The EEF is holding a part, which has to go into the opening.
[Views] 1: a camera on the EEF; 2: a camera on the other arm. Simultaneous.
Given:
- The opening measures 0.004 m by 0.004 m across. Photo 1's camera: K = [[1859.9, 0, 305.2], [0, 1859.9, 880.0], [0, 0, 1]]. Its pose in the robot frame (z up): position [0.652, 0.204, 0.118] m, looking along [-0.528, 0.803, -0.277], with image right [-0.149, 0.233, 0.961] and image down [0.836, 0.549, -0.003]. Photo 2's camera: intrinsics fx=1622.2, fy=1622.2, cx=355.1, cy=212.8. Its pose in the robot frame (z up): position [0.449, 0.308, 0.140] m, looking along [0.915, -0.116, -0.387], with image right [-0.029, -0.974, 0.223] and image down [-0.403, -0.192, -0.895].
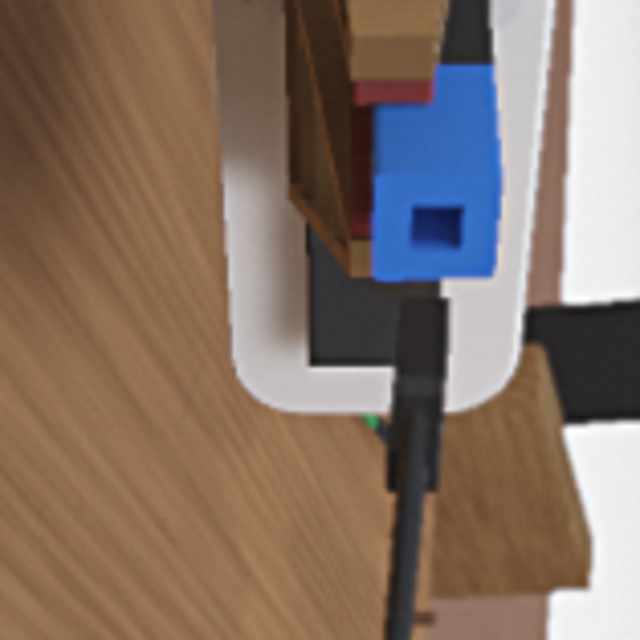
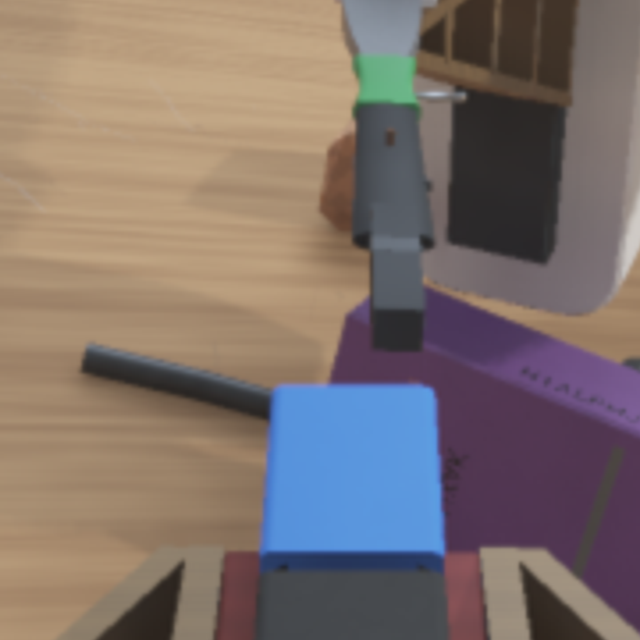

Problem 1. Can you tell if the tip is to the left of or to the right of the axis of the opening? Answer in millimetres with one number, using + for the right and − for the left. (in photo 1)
-1.0
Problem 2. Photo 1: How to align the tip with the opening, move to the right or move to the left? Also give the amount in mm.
Right, 1.0 mm
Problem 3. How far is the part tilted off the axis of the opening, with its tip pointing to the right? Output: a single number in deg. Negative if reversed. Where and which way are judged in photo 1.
5
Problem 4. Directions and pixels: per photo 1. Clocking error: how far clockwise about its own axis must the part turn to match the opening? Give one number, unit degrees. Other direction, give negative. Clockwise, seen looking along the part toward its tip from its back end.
2
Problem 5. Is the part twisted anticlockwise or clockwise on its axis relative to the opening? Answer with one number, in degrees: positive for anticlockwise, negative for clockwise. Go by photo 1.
2
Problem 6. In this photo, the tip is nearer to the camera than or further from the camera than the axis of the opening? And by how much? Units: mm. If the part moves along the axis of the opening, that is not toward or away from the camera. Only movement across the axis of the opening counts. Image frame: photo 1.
Nearer, 3.2 mm
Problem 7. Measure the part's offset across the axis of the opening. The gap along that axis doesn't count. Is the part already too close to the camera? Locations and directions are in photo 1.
Yes
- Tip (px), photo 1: (426, 315)
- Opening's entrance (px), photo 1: (436, 228)
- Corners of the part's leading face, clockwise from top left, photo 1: (401, 295), (451, 296), (450, 336), (401, 335)
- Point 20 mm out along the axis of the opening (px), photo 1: (443, 405)
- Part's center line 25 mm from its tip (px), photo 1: (403, 574)
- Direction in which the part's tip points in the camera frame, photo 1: [0.09, -0.83, 0.55]
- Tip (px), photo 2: (398, 330)
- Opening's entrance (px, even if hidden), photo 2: (352, 449)
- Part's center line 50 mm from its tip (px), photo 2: (384, 61)
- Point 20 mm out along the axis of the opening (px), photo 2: (353, 267)
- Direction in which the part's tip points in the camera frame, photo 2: [0.00, 0.45, -0.89]
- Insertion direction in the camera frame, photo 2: [0.00, 0.52, -0.85]
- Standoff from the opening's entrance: 14.1 mm
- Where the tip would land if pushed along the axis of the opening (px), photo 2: (402, 465)
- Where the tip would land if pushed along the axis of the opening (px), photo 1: (422, 193)
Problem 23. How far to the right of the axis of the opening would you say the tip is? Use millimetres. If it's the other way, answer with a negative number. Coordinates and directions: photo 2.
3.0
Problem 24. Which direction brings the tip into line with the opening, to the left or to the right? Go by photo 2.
Left
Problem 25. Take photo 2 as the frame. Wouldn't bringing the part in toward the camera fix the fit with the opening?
Yes
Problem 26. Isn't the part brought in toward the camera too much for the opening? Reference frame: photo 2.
No
